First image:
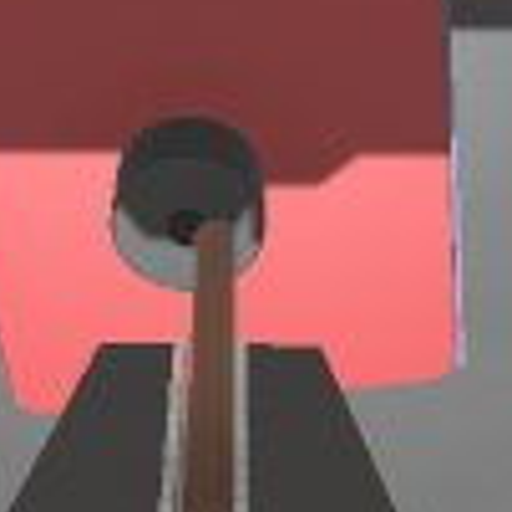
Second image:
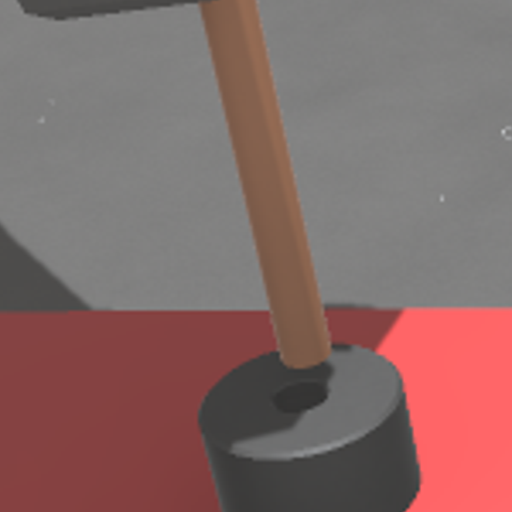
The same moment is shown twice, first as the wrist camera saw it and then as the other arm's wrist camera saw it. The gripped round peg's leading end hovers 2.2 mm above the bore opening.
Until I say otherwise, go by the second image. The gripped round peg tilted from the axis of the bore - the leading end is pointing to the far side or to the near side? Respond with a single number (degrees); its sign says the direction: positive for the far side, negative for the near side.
0

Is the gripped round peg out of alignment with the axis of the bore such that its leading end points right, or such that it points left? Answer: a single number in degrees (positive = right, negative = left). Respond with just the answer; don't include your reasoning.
0

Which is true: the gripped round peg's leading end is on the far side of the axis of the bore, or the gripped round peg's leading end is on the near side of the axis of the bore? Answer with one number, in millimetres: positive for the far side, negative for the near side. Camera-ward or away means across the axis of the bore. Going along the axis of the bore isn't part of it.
3

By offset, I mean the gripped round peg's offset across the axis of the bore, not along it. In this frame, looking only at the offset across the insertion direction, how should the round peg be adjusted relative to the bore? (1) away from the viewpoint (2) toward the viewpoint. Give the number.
2

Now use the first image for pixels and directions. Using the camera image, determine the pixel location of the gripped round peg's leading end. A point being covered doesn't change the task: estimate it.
[216, 236]

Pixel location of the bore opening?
[187, 228]

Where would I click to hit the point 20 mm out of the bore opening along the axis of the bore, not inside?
[181, 332]

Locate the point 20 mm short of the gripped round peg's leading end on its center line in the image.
[213, 342]

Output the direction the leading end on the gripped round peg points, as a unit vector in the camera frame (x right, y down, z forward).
[0.03, -0.42, 0.91]

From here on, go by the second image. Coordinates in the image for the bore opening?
[299, 395]

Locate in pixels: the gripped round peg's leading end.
[306, 354]

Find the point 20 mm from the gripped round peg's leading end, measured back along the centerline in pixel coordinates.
[260, 150]

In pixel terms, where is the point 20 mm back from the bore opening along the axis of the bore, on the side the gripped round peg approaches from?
[253, 192]

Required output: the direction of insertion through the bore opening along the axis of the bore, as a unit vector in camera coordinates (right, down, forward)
[0.10, 0.82, 0.57]

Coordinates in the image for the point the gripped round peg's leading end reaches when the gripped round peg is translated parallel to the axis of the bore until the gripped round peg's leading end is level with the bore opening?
[311, 374]

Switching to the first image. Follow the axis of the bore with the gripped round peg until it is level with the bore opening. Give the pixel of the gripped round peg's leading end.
[216, 226]

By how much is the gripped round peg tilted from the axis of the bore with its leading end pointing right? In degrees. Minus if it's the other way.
0
